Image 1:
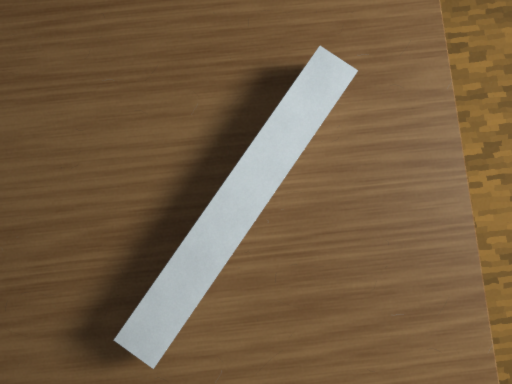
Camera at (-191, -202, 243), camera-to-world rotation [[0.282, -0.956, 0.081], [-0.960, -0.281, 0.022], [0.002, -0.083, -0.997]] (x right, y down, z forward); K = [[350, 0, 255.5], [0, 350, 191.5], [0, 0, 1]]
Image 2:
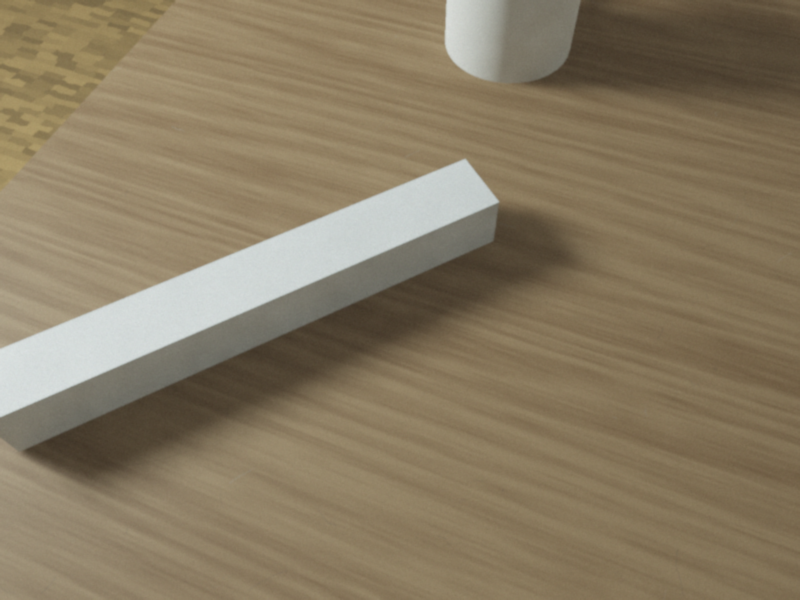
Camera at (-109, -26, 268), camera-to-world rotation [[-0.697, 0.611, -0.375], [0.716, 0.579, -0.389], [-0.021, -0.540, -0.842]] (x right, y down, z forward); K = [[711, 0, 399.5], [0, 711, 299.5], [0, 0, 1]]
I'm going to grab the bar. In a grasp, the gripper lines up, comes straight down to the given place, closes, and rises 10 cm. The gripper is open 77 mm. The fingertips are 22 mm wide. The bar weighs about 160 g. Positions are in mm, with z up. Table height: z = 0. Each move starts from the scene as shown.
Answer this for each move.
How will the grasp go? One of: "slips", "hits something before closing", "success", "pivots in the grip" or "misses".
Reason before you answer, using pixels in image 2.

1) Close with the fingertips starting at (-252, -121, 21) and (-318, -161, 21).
Open fingertips: (489, 277) and (515, 147)
Their height above the table: 21 mm
Way in: clear.
The fingers overlap it by 7 mm from their tips.
They meet a corner or a slope.
That's too steep for friction to hold.
Answer: slips

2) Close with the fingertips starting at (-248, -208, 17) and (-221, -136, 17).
Open fingertips: (339, 182) and (411, 307)
Their height above the table: 17 mm
Way in: clear.
The fingers overlap it by 11 mm from their tips.
Width at the pads: 29 mm
Once gripped, the pads press on it head-on.
Weight: about 160 g
Center of mass: (257, 295), 55 mm horizontally from the middle of where it's gripped
The pads can hold that.
Answer: success

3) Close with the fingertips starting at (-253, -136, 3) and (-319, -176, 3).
Open fingertips: (460, 280) and (488, 158)
Their height above the table: 3 mm
Way in: clear.
The fingers overlap it by 25 mm from their tips.
They meet a corner or a slope.
That's too steep for friction to hold.
Answer: slips

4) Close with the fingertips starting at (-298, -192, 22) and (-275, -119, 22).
Open fingertips: (438, 135) and (527, 247)
Their height above the table: 22 mm
Way in: clear.
The fingers overlap it by 6 mm from their tips.
Width at the pads: 28 mm
Once gripped, the pads press on it head-on.
Weight: about 160 g
Center of mass: (257, 295), 106 mm horizontally from the middle of where it's gripped
The pads can hold that.
Answer: success

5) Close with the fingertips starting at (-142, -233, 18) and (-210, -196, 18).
Open fingertips: (119, 287) and (295, 243)
Their height above the table: 18 mm
Way in: a finger hits the bar at (298, 249).
Answer: hits something before closing

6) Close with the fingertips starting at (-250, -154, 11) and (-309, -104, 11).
Open fingertips: (428, 252) and (597, 236)
Their height above the table: 11 mm
Way in: a finger hits the bar at (428, 232).
Answer: hits something before closing
